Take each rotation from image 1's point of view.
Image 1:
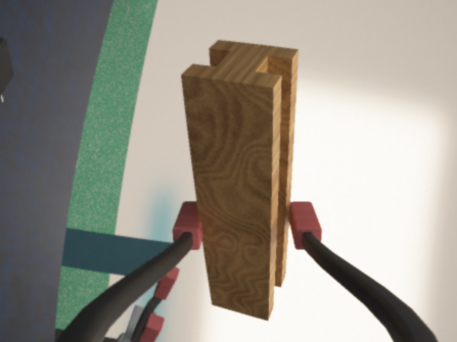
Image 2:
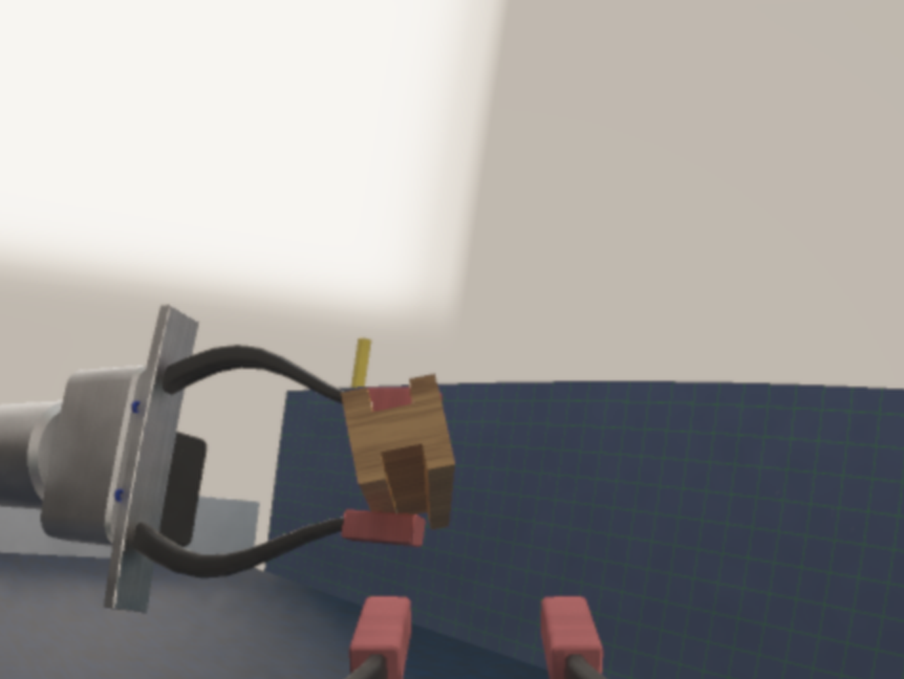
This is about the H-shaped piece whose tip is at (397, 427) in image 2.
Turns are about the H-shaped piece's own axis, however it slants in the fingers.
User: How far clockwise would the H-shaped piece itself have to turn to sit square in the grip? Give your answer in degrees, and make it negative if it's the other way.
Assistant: -20
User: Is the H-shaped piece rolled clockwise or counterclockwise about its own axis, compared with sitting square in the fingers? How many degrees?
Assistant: 20° clockwise
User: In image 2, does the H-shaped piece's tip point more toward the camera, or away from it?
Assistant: Toward
